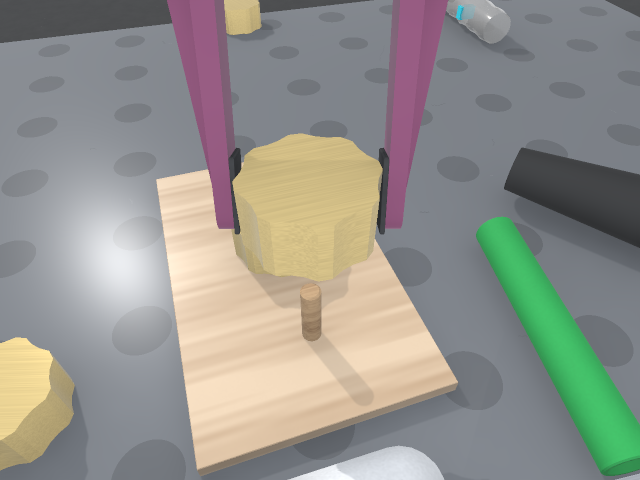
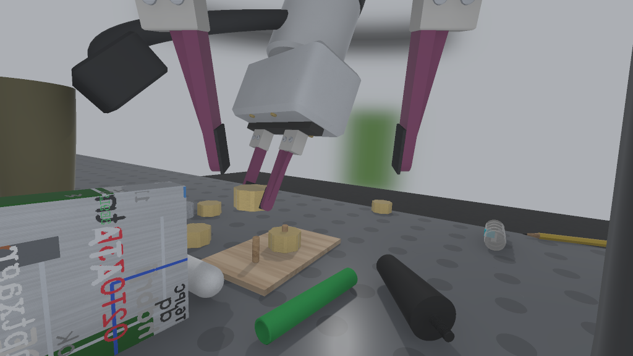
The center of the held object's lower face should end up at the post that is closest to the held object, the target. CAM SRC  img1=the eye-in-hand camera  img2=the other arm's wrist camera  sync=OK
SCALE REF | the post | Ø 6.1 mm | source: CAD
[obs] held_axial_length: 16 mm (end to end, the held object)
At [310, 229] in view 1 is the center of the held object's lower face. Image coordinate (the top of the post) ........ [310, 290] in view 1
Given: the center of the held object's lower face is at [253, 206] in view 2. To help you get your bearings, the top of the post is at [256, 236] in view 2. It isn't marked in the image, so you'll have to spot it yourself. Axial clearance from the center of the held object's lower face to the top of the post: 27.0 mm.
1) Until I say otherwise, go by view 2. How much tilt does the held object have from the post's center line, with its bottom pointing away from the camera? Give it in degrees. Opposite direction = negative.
0

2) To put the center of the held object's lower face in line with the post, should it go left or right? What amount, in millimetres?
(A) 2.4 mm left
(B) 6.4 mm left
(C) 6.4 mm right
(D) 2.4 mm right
D

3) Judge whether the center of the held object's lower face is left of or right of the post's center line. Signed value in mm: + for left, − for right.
2.4

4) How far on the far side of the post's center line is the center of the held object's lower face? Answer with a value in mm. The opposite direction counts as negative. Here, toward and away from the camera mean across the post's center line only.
-1.7

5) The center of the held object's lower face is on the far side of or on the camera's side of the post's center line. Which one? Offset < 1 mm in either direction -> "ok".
camera's side

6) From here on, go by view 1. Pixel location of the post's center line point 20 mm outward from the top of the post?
[309, 241]

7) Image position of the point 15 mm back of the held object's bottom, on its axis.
[308, 179]

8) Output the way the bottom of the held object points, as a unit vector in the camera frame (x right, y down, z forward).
[0.00, 0.70, 0.72]

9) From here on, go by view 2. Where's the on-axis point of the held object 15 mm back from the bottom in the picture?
[253, 188]

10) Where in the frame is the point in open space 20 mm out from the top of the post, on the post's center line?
[256, 214]

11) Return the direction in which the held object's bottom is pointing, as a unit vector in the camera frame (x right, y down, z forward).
[-0.05, 0.99, 0.14]

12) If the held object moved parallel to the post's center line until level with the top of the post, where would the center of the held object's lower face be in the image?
[253, 237]

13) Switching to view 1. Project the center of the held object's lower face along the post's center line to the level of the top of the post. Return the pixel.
[311, 298]
